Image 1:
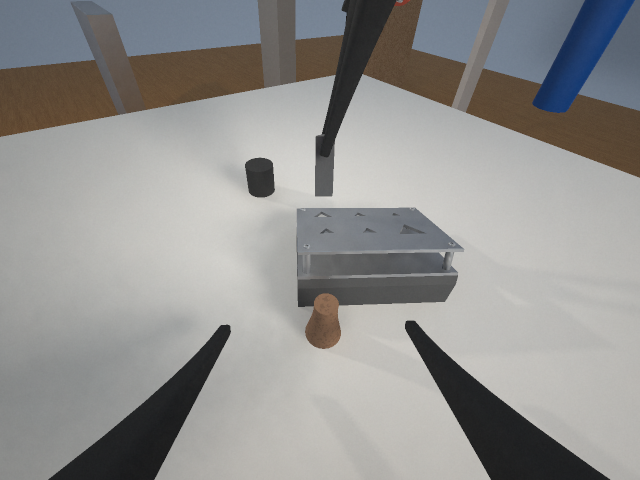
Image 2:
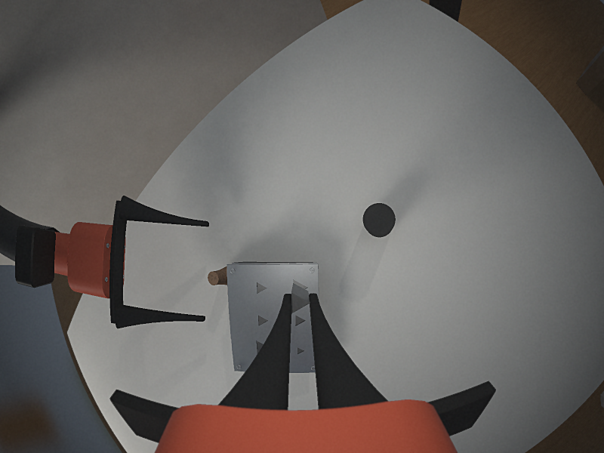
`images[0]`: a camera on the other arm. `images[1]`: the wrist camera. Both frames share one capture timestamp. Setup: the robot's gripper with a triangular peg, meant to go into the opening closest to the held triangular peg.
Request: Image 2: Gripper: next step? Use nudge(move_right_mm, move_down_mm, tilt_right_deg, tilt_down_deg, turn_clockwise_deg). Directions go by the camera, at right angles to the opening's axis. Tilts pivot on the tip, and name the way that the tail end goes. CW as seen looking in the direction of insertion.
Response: nudge(-0.1, -0.1, 0, 0, 0)
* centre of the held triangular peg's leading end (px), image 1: (323, 195)
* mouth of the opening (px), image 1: (322, 215)
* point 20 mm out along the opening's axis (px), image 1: (323, 190)
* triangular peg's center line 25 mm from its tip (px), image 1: (324, 161)
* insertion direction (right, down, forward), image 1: [-0.02, 0.91, 0.42]
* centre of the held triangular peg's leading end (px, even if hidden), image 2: (298, 291)
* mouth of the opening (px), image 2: (298, 287)
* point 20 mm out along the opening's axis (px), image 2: (298, 291)
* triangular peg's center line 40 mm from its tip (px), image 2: (297, 302)
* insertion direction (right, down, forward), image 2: [-0.01, 0.09, 1.00]
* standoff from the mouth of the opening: 15.9 mm
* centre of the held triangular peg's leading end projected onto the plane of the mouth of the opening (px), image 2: (298, 287)
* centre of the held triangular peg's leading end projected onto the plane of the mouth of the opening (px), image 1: (322, 215)
